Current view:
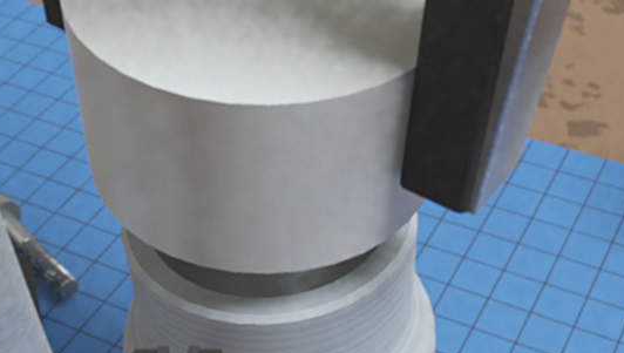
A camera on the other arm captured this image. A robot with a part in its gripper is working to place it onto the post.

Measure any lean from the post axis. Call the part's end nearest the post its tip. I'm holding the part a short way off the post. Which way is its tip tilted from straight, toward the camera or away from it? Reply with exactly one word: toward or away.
away

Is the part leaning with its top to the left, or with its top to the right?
Top to the right

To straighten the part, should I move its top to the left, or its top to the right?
Top to the left
